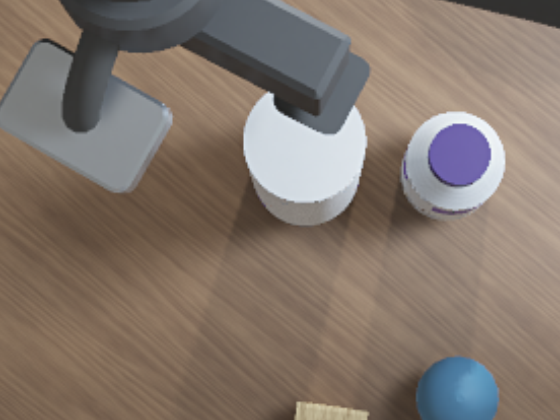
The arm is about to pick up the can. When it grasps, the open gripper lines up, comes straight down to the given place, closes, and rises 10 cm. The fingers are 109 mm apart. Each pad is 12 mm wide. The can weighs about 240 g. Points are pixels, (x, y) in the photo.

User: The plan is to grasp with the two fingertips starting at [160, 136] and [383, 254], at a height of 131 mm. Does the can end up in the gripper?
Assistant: No
